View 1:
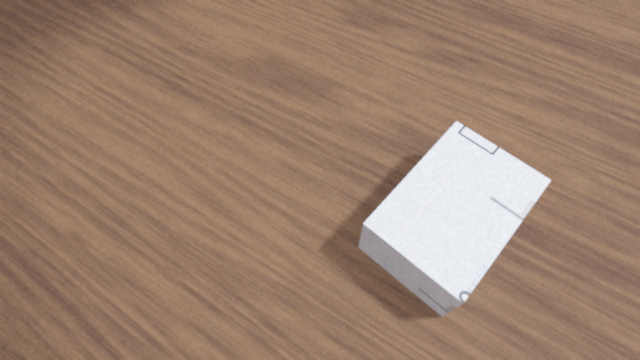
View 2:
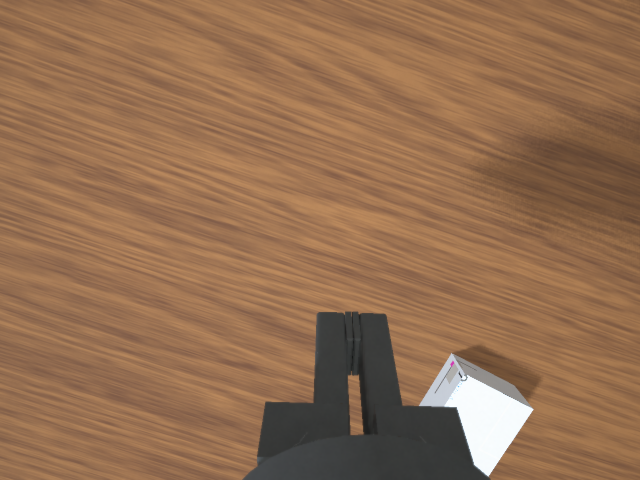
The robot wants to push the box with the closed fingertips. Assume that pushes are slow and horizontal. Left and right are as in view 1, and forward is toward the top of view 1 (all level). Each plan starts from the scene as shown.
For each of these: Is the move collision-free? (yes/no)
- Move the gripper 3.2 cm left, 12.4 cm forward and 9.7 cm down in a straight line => yes
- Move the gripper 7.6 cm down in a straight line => yes
